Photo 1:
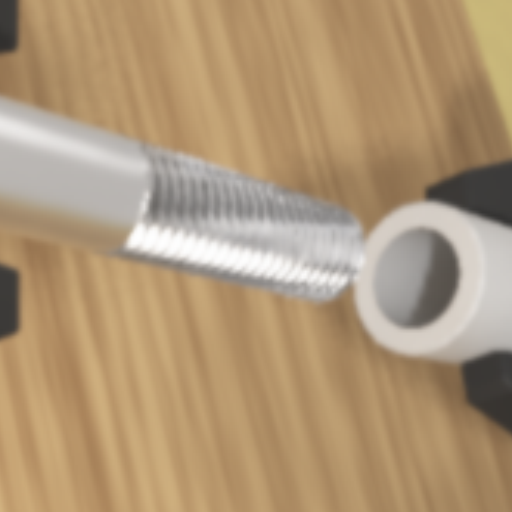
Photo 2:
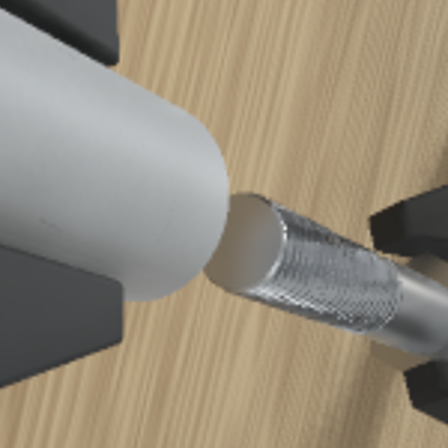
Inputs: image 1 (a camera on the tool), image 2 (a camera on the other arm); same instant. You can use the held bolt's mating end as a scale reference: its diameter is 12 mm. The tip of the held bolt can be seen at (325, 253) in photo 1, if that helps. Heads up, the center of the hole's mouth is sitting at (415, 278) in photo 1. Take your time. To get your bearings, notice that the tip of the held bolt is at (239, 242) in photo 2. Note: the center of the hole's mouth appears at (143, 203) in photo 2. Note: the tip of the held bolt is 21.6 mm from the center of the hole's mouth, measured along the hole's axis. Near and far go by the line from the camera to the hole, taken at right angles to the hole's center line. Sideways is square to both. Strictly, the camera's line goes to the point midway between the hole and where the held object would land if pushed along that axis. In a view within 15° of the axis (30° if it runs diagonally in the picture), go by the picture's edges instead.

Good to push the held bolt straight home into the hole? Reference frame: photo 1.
Yes. It's lined up and straight, so slide it straight in.
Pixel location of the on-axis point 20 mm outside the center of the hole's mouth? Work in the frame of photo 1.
(332, 256)
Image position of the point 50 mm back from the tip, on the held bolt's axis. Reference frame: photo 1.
(27, 172)
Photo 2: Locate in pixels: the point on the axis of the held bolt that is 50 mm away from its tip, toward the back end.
(388, 303)
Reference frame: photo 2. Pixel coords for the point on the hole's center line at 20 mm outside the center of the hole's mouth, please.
(231, 239)
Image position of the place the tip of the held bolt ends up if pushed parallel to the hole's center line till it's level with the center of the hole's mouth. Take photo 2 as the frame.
(144, 203)
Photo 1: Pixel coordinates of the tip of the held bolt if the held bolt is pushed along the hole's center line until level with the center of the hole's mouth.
(416, 278)
